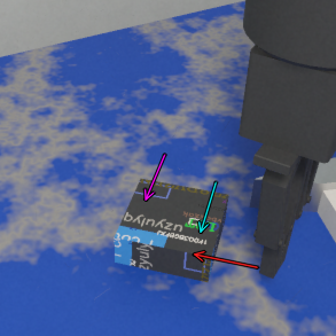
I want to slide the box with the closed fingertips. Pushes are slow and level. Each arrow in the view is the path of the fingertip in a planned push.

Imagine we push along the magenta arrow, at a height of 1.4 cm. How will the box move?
It slides, and turns counterclockwise by about 20° (seen from above).
